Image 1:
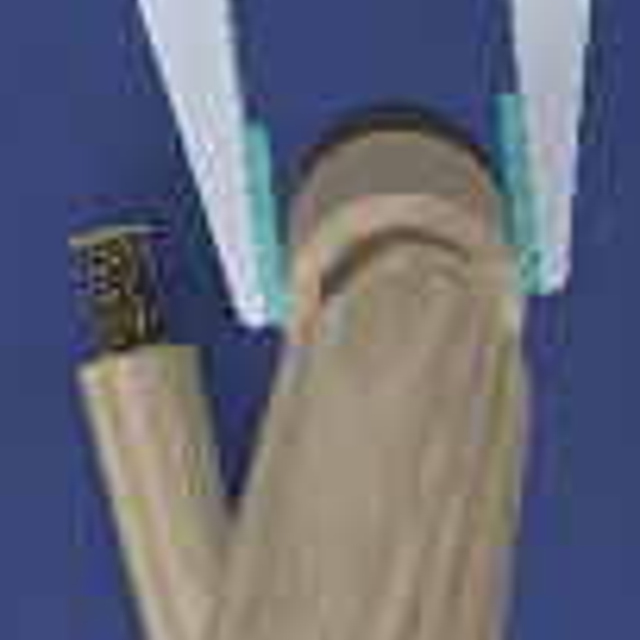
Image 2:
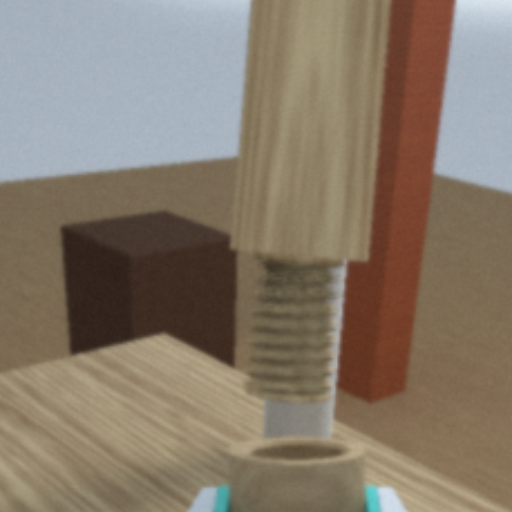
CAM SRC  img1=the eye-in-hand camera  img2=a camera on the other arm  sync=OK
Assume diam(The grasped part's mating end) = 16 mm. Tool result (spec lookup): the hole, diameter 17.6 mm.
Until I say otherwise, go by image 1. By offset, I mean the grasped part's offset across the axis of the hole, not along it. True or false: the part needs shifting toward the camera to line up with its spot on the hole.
False
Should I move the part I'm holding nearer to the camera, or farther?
I should move it farther.
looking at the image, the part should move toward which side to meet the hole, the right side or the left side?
the left side
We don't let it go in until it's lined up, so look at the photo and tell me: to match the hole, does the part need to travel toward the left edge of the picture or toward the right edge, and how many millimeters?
Toward the left edge, 1.7 mm
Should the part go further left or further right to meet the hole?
left
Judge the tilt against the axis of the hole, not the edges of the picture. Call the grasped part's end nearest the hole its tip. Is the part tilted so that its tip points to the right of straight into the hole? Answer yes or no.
yes
